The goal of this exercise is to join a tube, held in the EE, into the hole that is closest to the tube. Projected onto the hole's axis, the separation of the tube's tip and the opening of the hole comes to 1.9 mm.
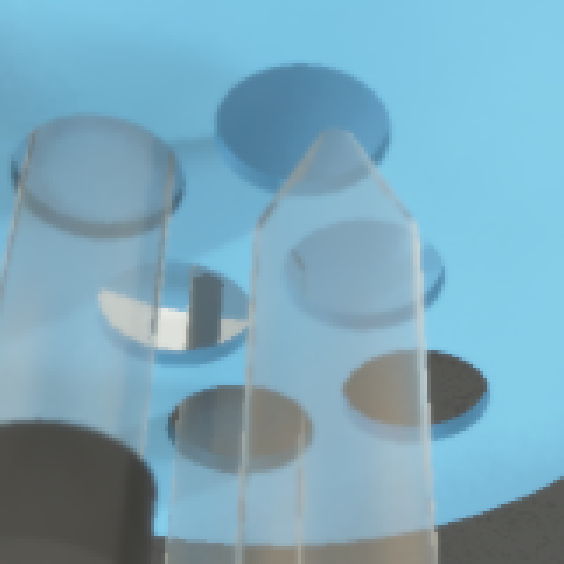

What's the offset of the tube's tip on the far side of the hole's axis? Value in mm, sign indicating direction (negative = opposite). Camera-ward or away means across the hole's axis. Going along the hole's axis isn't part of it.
-0.4

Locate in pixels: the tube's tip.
(336, 142)

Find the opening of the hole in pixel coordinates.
(302, 133)

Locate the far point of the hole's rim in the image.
(302, 196)

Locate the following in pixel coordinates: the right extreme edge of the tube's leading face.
(355, 142)

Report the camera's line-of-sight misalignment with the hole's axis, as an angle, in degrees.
42

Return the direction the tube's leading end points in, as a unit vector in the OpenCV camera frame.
[0.00, -0.70, 0.72]

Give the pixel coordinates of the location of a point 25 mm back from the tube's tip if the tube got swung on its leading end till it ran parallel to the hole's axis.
(336, 319)

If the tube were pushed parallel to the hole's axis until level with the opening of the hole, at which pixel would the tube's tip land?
(336, 130)

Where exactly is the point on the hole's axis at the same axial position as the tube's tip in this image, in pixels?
(301, 144)
